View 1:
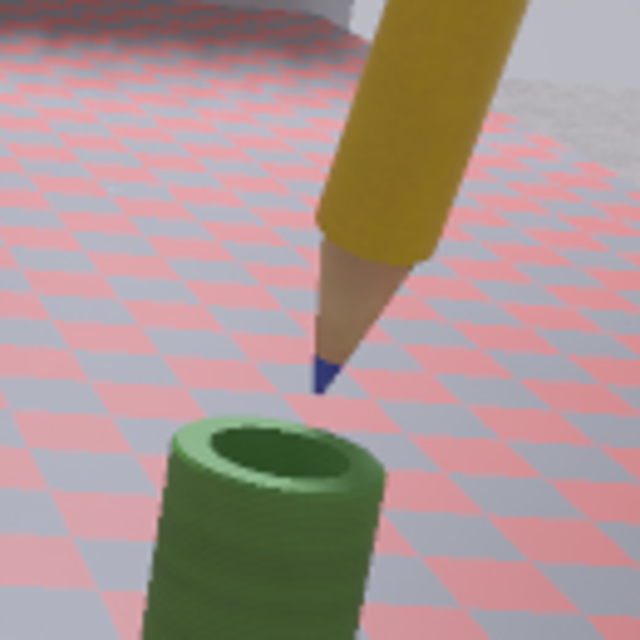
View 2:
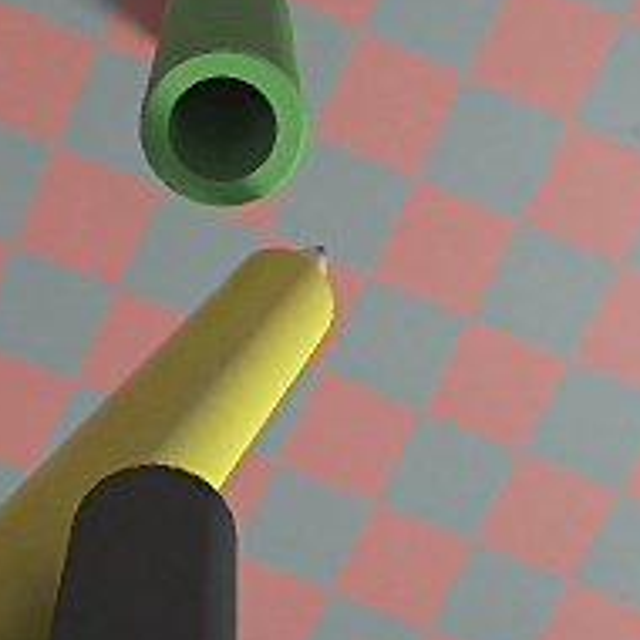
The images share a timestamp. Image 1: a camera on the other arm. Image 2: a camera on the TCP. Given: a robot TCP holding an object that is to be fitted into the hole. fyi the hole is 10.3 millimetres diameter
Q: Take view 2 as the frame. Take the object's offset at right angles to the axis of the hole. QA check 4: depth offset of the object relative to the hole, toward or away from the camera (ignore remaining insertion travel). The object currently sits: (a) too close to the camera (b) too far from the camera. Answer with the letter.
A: b
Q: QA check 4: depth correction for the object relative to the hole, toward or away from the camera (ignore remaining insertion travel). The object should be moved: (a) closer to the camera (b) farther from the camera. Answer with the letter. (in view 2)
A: a
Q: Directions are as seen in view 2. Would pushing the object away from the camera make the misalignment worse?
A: Yes
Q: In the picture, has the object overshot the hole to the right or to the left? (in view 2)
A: It has overshot to the right.
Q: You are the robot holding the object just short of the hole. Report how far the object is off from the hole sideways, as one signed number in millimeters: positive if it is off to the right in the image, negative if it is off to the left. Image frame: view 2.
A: +9 mm
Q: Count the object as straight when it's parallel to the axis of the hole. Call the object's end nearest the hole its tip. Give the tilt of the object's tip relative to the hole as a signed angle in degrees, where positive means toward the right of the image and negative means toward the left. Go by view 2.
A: +16°
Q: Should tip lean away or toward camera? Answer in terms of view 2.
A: toward
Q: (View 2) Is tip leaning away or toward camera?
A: away
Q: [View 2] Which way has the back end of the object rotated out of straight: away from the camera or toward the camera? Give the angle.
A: Toward the camera, 6°
